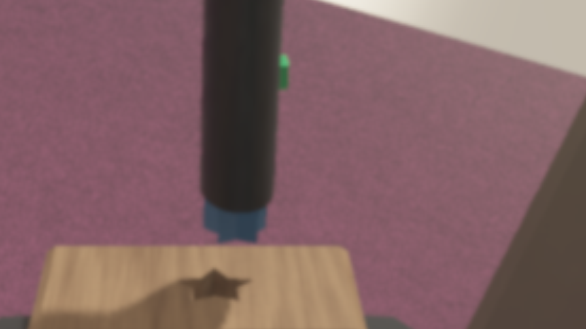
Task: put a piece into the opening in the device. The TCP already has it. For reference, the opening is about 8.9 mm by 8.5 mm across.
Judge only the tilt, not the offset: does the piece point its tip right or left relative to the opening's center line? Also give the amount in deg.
Left, 1 deg

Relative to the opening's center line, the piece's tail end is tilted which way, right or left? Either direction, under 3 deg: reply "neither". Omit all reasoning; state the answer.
neither

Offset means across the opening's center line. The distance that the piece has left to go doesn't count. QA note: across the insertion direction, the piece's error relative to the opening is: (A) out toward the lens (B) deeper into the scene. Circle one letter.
B

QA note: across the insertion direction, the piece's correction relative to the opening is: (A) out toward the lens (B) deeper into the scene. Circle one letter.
A
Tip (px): (235, 233)
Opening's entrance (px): (214, 285)
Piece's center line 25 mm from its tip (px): (243, 6)
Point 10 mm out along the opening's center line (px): (215, 203)
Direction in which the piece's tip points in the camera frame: [-0.02, 0.86, 0.51]
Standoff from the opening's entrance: 6.1 mm
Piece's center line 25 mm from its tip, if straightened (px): (238, 6)
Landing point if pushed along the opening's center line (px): (234, 282)
